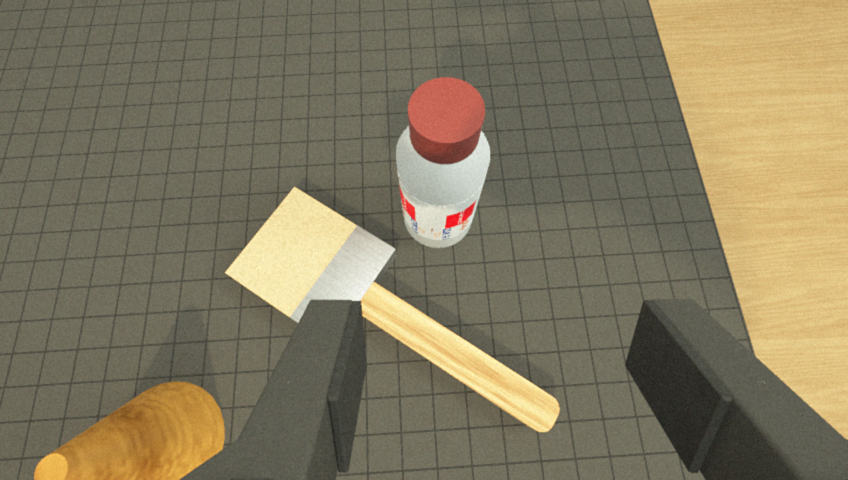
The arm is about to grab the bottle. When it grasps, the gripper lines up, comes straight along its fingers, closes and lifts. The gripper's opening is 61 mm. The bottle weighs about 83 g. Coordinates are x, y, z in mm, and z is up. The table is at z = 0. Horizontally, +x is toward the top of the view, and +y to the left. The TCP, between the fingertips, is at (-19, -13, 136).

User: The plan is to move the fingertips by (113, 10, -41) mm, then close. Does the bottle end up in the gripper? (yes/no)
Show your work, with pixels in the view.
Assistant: Open fingertips: (365, 58) and (515, 58)
Their height above the table: 95 mm
Way in: clear.
The fingers overlap it by 22 mm from their tips.
They meet a corner or a slope.
That's too steep for friction to hold.
Answer: no

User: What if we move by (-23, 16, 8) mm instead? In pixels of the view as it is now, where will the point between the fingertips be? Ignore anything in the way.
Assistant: (429, 453)
